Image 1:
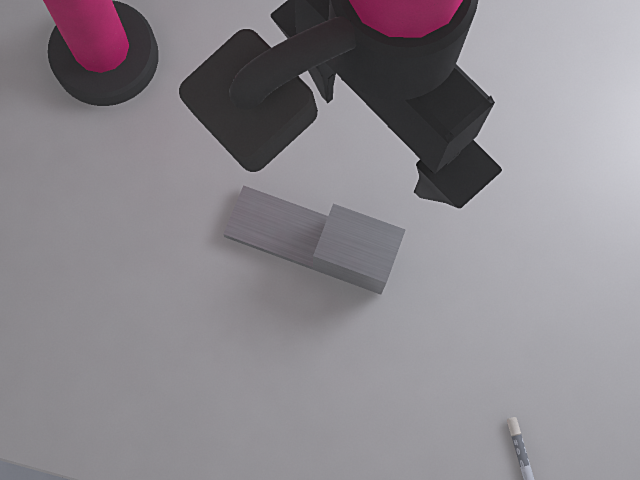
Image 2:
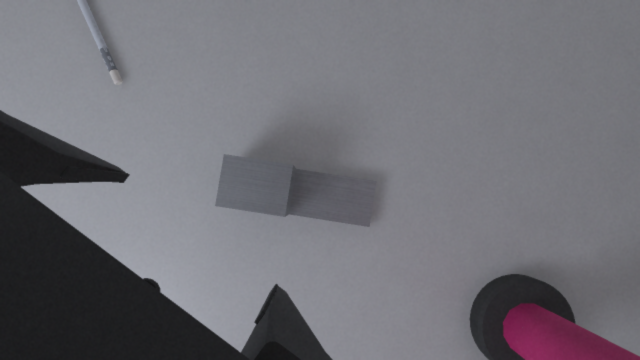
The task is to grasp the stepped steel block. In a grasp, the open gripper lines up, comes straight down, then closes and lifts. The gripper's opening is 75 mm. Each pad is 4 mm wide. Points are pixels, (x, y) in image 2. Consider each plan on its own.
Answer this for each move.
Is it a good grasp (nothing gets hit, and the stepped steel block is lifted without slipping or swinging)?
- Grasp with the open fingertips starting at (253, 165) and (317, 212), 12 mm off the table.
No
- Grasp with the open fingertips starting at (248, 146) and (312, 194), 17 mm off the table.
No
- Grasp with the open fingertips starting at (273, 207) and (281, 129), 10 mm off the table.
No
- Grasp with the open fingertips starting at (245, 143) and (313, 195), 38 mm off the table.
No
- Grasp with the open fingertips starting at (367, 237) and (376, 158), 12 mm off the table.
No
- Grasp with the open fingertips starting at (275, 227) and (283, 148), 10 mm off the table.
Yes
